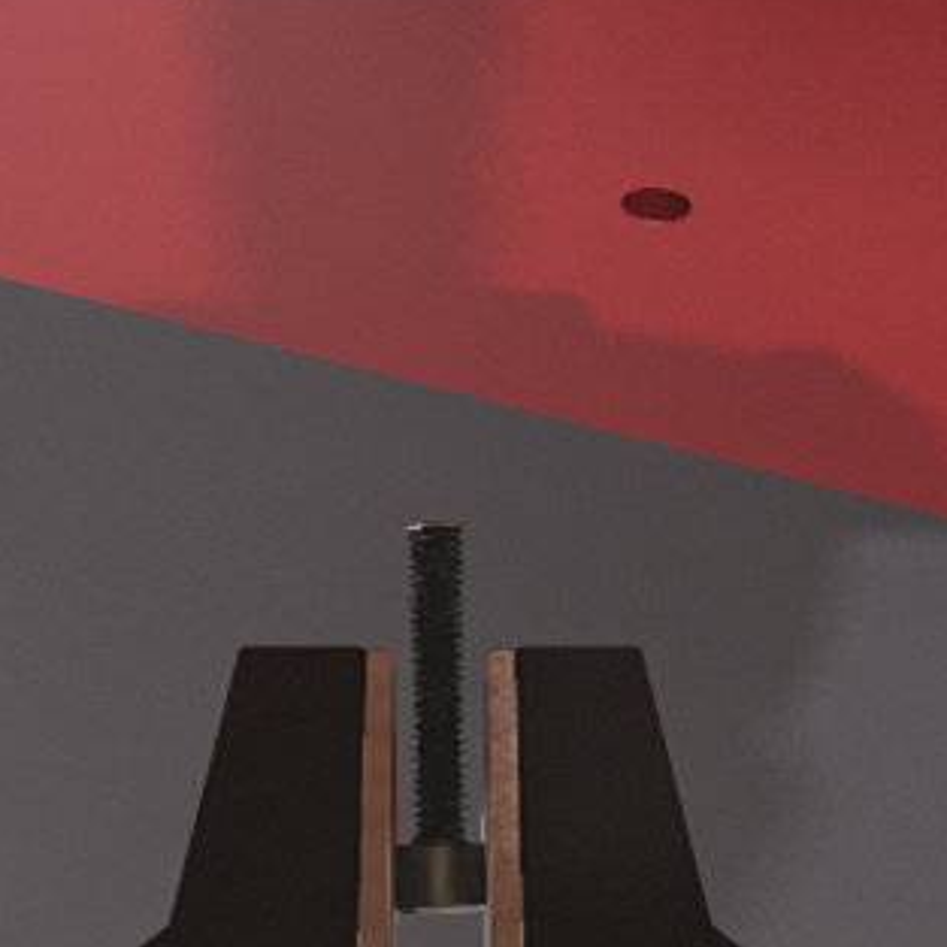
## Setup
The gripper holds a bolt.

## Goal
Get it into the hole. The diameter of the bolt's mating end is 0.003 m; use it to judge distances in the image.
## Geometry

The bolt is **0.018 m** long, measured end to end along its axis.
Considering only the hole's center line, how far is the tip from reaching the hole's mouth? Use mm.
22.8 mm
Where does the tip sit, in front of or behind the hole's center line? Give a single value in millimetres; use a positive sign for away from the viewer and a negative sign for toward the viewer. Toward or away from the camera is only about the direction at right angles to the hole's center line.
-5.6
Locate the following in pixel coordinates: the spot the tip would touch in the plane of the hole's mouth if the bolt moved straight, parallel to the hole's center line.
[485, 137]
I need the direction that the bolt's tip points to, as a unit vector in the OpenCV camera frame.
[-0.02, -0.95, 0.32]
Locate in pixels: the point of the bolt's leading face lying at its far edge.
[435, 526]
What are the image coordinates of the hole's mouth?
[656, 206]
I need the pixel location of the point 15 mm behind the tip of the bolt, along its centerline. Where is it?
[440, 845]
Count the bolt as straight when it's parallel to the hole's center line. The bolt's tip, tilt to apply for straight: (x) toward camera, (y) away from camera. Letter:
y
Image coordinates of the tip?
[435, 524]
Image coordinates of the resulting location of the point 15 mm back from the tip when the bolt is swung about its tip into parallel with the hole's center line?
[395, 833]
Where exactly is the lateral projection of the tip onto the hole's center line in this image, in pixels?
[627, 587]
